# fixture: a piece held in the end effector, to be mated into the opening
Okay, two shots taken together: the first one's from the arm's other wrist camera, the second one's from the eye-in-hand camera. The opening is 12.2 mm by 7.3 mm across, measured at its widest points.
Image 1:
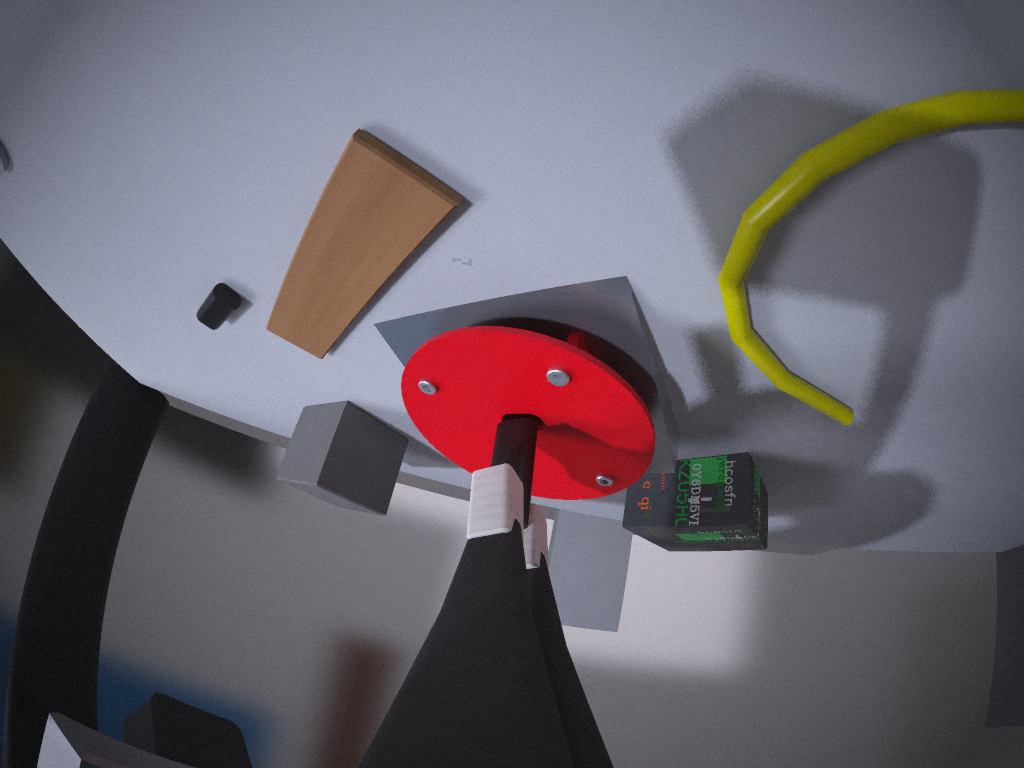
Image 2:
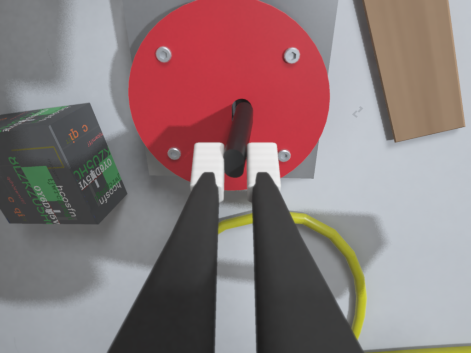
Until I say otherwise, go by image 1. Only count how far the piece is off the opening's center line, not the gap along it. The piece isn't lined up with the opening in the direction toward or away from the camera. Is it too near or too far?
Too near

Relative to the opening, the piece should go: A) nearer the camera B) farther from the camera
B

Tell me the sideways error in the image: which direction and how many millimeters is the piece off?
Left, 0.9 mm

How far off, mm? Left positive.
0.9 mm

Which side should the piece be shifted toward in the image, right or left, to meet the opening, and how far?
Right, 0.9 mm

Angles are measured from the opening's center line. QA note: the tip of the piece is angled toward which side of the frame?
Left

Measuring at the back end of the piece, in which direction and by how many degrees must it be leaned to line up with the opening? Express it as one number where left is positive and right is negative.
+11°

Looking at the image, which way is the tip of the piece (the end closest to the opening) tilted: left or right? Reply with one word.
left
